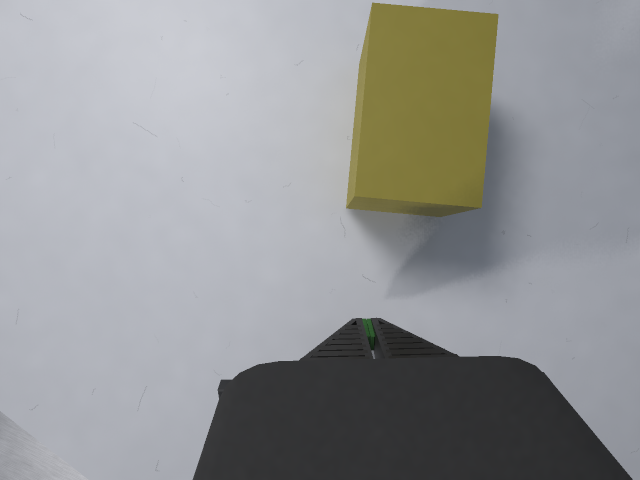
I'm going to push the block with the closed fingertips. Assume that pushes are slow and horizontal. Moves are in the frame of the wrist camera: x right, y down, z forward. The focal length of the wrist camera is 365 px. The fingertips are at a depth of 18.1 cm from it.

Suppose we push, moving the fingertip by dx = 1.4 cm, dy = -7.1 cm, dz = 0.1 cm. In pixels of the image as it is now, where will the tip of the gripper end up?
(392, 181)

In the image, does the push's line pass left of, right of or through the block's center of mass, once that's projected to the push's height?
Through it

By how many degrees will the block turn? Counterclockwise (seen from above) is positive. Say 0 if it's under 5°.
0

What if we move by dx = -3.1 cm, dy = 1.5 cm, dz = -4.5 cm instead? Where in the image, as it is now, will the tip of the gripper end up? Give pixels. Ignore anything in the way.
(298, 393)
